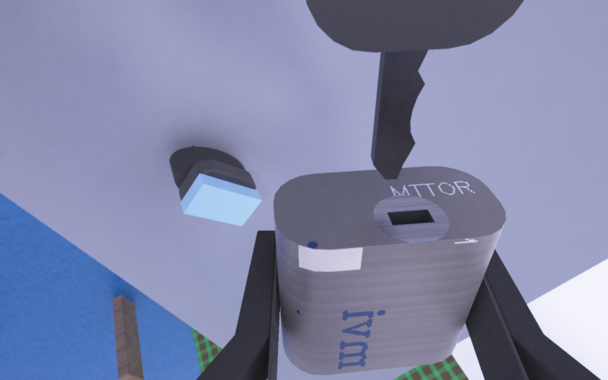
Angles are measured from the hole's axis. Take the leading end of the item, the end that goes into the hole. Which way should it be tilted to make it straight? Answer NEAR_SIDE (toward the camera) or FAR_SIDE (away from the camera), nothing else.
NEAR_SIDE
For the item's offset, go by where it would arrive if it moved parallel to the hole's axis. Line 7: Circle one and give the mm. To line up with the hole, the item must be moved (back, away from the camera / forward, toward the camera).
Forward, toward the camera, 3 mm
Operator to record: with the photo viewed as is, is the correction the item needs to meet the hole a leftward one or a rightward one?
Rightward
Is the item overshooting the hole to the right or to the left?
left
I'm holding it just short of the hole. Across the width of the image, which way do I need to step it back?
To the right.
